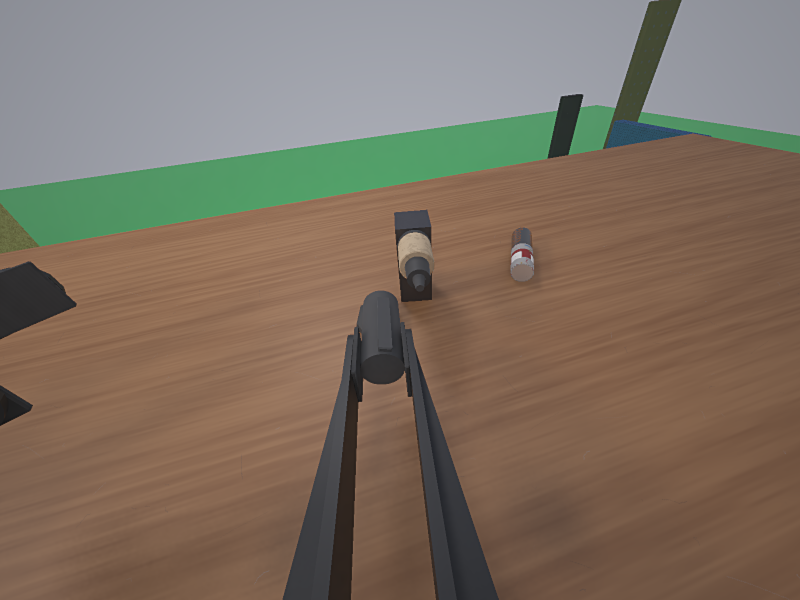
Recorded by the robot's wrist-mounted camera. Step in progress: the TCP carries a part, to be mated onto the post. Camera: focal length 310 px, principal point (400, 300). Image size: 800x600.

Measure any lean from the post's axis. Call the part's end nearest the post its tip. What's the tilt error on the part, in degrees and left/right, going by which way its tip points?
2° left
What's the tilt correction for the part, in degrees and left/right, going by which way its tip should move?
2° right
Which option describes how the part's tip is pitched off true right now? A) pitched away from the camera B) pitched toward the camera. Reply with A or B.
A
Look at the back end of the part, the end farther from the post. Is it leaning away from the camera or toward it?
Toward it
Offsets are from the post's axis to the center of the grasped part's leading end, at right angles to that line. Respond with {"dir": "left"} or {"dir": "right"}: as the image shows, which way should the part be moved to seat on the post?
{"dir": "right"}
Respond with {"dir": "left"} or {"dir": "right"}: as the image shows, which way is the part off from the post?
{"dir": "left"}
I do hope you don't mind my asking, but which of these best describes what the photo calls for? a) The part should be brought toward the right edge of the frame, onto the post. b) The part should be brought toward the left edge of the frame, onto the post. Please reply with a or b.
a
